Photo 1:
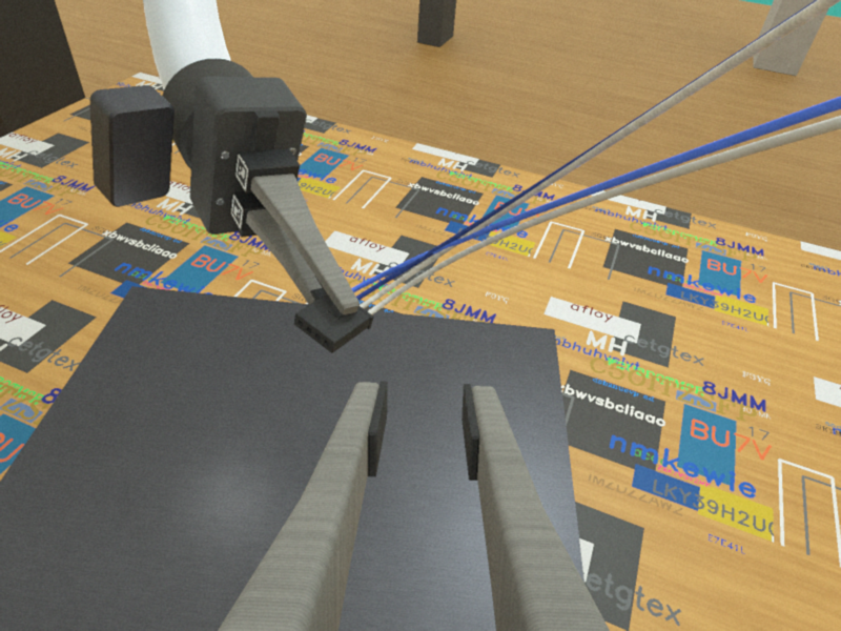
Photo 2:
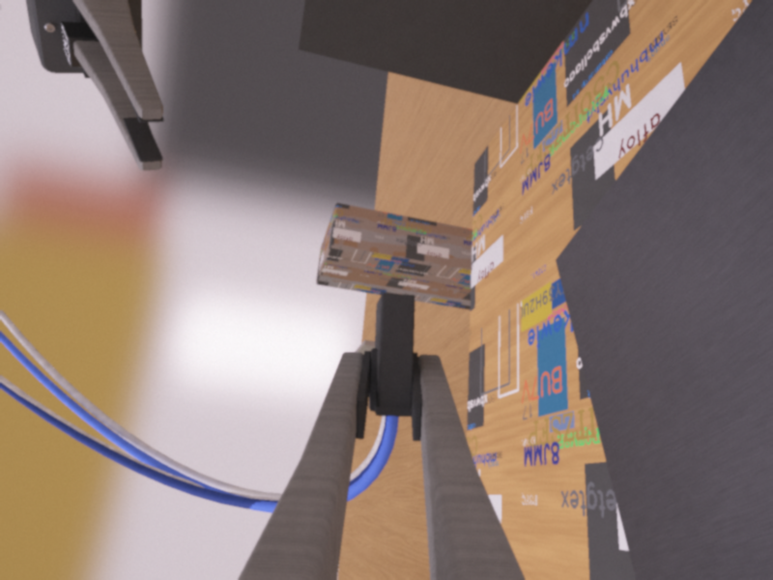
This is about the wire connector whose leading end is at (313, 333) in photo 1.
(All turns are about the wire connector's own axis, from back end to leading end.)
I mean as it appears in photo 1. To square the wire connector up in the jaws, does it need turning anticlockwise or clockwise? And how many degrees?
4.4 degrees clockwise
